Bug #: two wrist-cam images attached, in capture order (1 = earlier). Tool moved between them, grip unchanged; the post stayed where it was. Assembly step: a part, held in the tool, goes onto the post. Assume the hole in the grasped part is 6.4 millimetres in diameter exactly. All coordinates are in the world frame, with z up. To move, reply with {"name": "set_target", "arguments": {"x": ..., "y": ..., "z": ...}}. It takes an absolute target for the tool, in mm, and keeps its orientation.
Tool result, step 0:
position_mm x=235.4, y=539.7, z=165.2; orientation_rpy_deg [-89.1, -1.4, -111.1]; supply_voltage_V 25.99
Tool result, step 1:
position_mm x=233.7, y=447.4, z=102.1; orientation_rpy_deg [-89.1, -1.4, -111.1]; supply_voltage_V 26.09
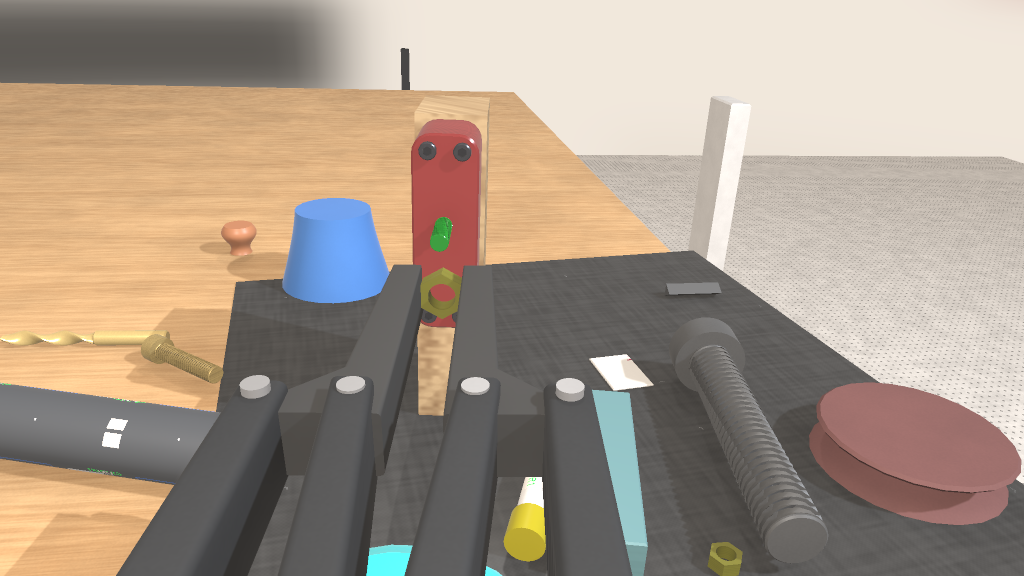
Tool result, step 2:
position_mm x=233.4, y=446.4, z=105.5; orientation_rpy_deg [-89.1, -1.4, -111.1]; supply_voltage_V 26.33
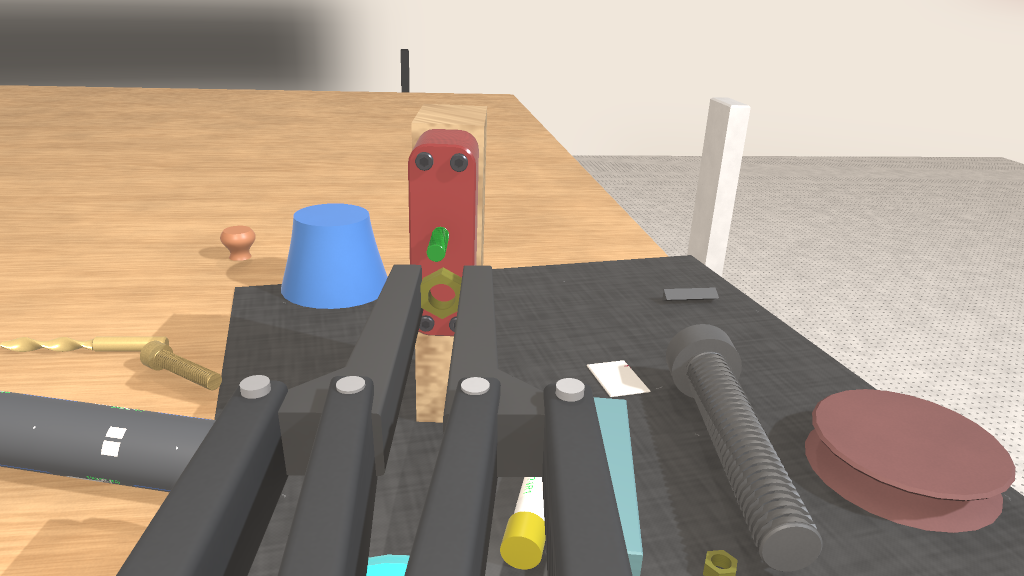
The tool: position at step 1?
x=233.7, y=447.4, z=102.1
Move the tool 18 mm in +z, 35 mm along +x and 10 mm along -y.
{"name": "set_target", "arguments": {"x": 268.4, "y": 436.4, "z": 123.5}}
